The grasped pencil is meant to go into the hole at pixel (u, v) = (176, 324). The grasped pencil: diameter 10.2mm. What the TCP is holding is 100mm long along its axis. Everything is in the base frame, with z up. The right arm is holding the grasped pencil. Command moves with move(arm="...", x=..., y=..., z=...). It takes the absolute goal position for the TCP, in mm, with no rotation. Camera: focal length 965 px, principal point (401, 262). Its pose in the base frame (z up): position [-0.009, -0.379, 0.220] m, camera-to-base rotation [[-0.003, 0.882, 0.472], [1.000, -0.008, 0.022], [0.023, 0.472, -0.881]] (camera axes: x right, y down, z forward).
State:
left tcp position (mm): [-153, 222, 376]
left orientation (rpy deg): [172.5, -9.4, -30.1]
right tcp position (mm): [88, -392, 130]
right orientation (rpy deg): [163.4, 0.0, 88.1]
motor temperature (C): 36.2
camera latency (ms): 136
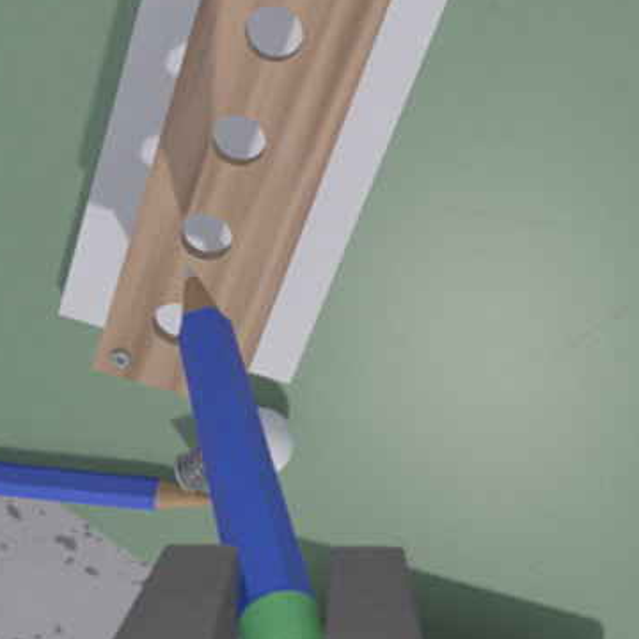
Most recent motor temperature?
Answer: 36.2 C
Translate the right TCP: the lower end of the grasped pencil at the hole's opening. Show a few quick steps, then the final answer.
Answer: Now at [88, -392, 130]
Move by [20, -6, -10]
x: 88 + 20 = 108
y: -392 - 6 = -398
z: 130 - 10 = 120
Final answer: move(arm="right", x=108, y=-398, z=120)
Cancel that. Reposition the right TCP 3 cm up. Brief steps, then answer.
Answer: Now at [88, -392, 130]
Move by [0, 0, 30]
x: 88 + 0 = 88
y: -392 + 0 = -392
z: 130 + 30 = 160
Final answer: move(arm="right", x=88, y=-392, z=160)
